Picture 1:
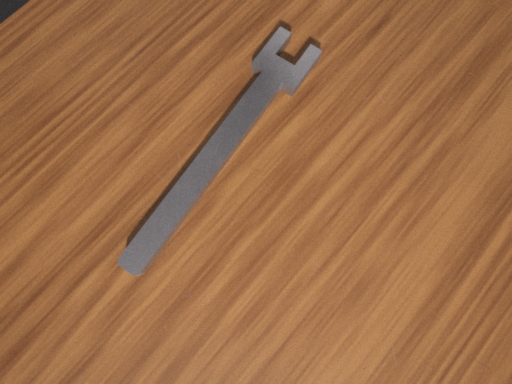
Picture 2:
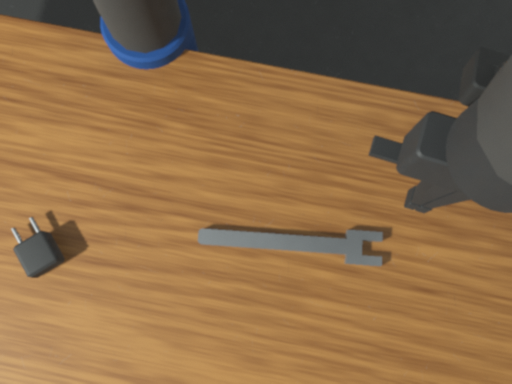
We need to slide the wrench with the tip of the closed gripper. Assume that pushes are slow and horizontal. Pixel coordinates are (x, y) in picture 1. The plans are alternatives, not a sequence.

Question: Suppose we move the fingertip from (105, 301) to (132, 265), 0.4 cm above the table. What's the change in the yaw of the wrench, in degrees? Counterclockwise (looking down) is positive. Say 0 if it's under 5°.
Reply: 0

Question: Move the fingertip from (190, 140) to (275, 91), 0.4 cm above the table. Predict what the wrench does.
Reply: It slides, and turns clockwise by about 10° (seen from above).

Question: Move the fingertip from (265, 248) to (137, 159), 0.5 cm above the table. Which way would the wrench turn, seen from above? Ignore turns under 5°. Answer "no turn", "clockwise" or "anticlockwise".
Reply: clockwise
